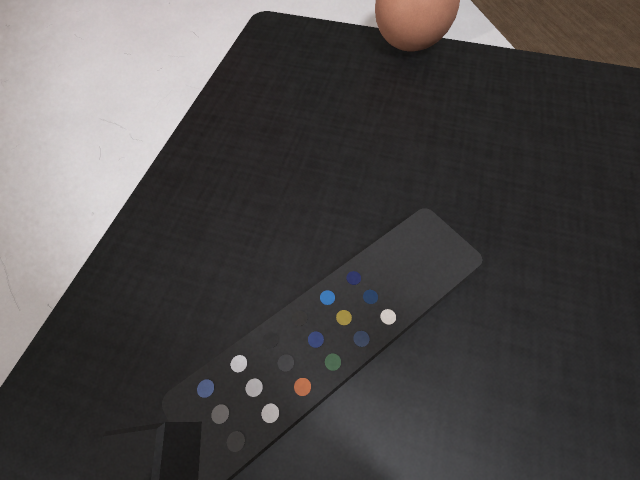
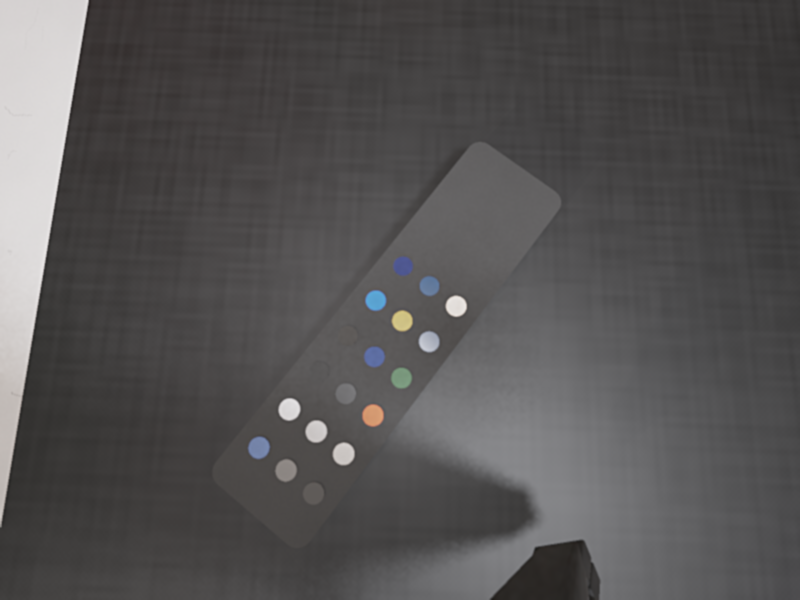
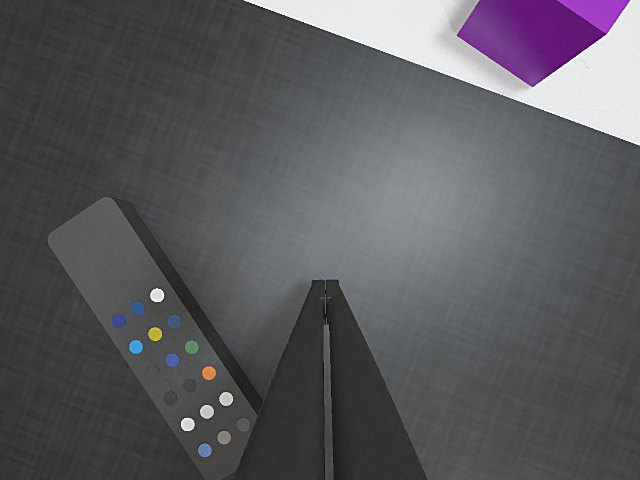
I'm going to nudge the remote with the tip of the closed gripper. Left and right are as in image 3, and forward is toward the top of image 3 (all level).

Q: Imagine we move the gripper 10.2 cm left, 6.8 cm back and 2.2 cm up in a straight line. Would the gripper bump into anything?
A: No
